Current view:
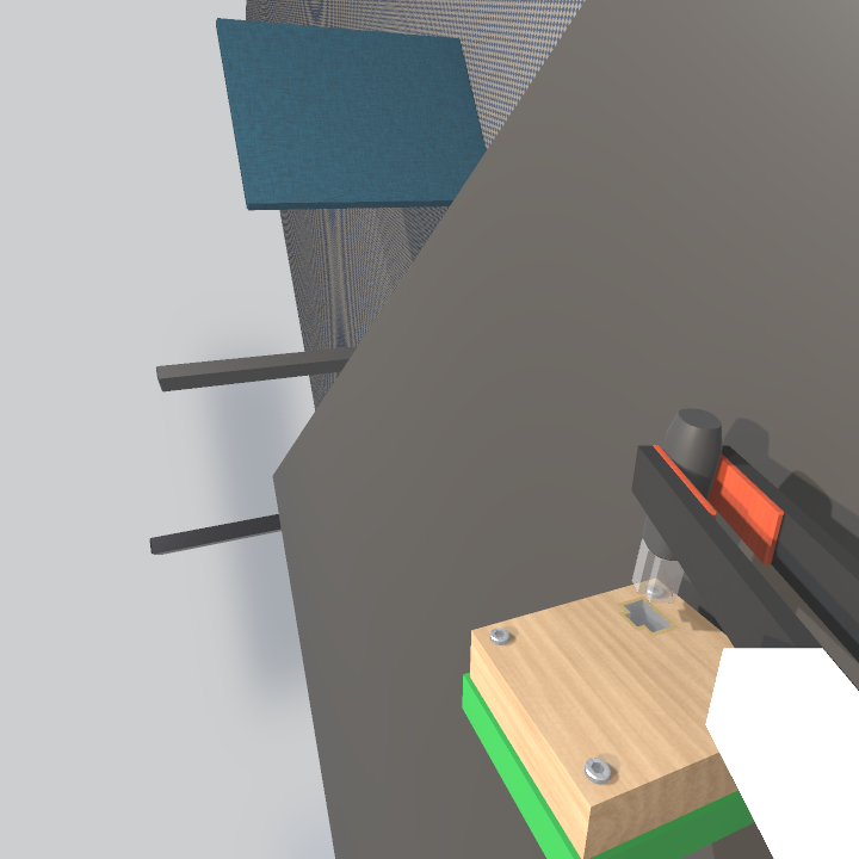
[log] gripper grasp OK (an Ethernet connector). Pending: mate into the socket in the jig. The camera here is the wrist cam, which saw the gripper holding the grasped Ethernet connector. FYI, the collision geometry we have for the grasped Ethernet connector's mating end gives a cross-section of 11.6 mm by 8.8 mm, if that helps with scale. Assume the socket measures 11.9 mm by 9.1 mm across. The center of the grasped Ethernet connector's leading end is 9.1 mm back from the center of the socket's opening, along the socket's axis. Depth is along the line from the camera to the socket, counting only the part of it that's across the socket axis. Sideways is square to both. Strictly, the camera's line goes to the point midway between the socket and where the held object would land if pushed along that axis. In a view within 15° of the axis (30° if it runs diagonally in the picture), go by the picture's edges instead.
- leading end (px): [654, 588]
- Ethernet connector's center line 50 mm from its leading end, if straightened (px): [683, 416]
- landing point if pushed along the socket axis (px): [650, 615]
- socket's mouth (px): [647, 615]
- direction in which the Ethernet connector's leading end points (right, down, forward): [-0.02, 0.89, 0.46]
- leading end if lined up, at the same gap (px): [652, 588]
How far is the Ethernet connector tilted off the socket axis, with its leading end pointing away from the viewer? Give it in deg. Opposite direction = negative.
+5
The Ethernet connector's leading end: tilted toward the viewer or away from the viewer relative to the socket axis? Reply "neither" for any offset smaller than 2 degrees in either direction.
away
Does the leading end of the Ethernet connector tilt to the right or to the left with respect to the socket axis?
left
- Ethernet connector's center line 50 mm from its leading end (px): [697, 425]
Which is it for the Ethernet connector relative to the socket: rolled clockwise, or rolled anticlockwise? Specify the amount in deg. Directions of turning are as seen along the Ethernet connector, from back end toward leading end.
clockwise, 22 degrees
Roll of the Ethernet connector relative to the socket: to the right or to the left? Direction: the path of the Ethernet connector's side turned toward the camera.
left
